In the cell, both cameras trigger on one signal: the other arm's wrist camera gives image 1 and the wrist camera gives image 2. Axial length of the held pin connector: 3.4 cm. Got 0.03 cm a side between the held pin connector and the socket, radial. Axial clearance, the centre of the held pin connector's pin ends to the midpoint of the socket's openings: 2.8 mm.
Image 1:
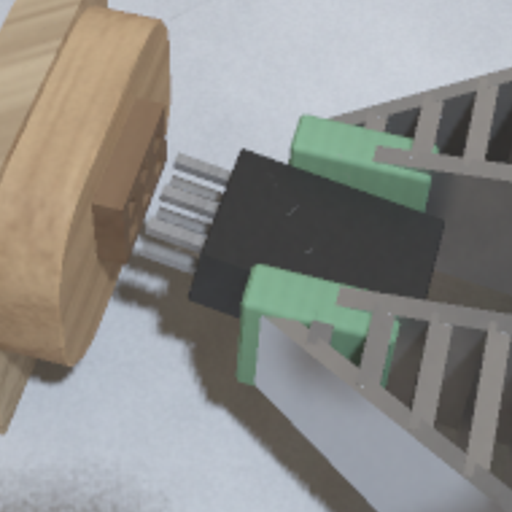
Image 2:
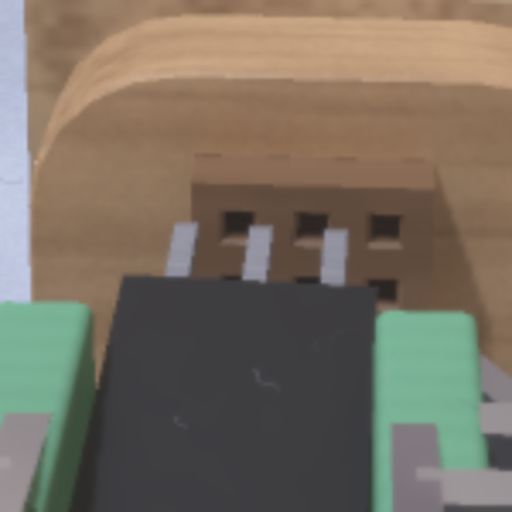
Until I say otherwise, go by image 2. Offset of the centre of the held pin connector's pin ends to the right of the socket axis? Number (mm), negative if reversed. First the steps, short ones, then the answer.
Tip at x=261, y=265, socket at x=311, y=261
Gap along the axis ≈ 2.8 mm
Pushed straight in, it lands at x=263, y=241
Its miss has a component of 49.1 px left
Scale that way ≈ 14.28 px/mm
Offset = 49.1 / 14.28 = 3.4 mm
Answer: -3.4
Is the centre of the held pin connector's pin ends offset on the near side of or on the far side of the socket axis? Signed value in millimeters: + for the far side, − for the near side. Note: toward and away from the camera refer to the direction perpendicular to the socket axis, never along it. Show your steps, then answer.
Image 2: tip at x=261, y=265, socket at x=311, y=261
Image 1: tip at x=159, y=203, socket at x=146, y=184
Let g be the gap along the axis, d the offset away from image 2's camera, and s the offset to the right in image 2
s ≈ -3.4 mm
In image 2 it looks 0.4 mm out along the axis: 0.54 g + 0.84 d + 0.02 s = 0.4
In image 1 it looks 2.1 mm out along the axis: 0.98 g + 0.16 d + 0.13 s = 2.1
Solving: g = 2.8 mm, d = -1.2 mm
Answer: -1.2
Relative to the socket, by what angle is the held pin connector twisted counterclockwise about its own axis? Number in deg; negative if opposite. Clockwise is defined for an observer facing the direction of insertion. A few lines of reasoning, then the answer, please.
Across its tip, its midline runs from x=176, y=261 to x=346, y=269
Matched to the socket, that would run from x=176, y=261 to x=346, y=269
So it's rolled about 0°
Answer: 0
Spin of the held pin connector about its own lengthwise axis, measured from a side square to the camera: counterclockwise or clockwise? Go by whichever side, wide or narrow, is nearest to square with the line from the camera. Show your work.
Across its tip, its midline runs from x=176, y=261 to x=346, y=269
Square to the camera, that would run from x=176, y=254 to x=346, y=276
So it's rolled about 6° counterclockwise
Answer: counterclockwise
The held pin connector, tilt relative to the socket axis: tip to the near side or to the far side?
near side
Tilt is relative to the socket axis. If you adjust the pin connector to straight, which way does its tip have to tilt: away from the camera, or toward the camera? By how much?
Away from the camera, 10 degrees
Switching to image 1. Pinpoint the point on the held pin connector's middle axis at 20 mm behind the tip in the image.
x=310, y=257
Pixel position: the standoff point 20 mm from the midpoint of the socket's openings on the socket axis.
x=299, y=218
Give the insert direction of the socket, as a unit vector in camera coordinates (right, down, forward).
[-0.97, -0.20, 0.13]
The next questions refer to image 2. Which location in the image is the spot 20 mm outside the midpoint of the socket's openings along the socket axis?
x=300, y=451
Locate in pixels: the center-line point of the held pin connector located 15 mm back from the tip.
x=238, y=438
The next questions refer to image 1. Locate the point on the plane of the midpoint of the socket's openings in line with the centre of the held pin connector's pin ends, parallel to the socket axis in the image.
x=137, y=198
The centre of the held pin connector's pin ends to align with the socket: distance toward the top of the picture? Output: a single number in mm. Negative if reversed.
2.0
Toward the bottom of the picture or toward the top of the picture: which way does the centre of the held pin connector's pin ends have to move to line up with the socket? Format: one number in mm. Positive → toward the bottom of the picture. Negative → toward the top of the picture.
-2.0
